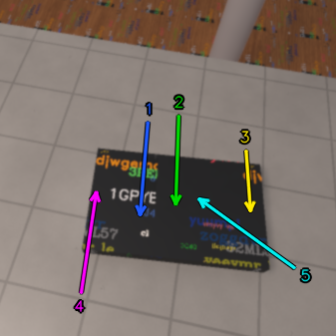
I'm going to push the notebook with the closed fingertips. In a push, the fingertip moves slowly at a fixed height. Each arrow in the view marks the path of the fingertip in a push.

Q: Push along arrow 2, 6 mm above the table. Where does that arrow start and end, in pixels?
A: From [178, 116] to [175, 204]

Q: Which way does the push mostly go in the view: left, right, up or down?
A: down

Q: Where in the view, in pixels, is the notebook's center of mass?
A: [175, 206]

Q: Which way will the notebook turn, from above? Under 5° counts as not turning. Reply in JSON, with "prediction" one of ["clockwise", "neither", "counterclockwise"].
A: {"prediction": "neither"}
